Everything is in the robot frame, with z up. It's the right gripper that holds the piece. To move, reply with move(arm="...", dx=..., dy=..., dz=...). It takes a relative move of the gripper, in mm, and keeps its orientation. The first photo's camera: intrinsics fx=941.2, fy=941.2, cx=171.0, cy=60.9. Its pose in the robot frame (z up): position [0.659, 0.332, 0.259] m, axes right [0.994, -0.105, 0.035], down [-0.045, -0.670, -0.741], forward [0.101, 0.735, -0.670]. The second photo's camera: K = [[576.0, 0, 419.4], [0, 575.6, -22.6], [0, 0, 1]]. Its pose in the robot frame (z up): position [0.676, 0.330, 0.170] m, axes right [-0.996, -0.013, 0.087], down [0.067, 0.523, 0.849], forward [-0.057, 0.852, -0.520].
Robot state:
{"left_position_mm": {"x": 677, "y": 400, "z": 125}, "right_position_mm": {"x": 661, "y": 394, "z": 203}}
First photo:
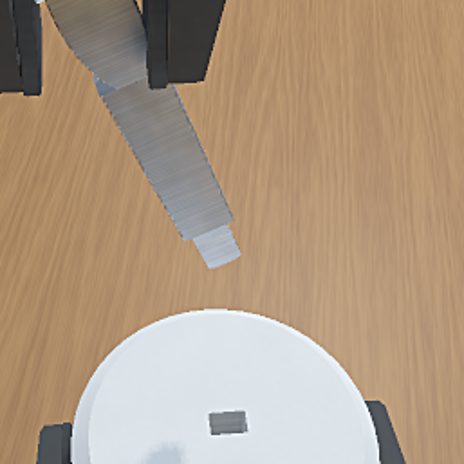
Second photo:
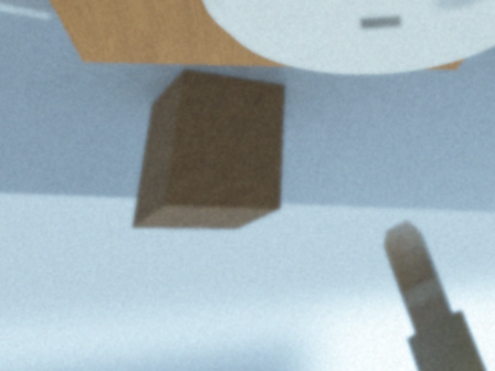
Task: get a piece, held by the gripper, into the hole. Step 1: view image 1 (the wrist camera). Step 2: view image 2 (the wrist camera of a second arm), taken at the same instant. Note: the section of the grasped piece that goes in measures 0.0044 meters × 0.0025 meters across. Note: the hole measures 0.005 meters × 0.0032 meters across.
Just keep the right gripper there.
move(arm="right", dx=0, dy=0, dz=0)
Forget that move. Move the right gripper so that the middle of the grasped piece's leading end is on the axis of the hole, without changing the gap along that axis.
move(arm="right", dx=0, dy=-11, dz=0)
